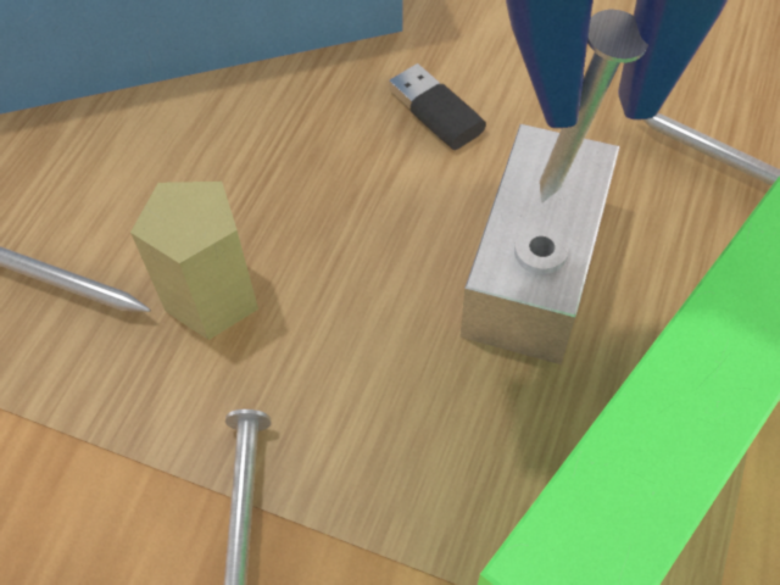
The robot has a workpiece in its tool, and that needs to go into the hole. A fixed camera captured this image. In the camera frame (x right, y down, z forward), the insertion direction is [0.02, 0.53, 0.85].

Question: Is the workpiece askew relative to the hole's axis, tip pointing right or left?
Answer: left
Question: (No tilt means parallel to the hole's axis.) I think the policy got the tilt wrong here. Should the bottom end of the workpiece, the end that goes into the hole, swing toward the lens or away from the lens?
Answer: toward
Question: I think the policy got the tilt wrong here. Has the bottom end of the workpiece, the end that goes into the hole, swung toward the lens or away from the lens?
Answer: away
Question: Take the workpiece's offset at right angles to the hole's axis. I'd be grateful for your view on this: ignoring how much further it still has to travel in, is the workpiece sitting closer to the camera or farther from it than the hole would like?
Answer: closer
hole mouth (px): [542, 246]
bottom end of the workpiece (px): [542, 201]
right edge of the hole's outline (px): [555, 249]
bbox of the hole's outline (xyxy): [529, 235, 555, 257]
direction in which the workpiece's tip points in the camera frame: [-0.09, 0.45, 0.89]
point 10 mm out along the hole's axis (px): [547, 222]
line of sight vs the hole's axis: 36°
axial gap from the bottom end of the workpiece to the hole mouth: 19 mm
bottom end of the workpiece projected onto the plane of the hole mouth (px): [532, 248]
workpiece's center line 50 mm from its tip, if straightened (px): [575, 36]
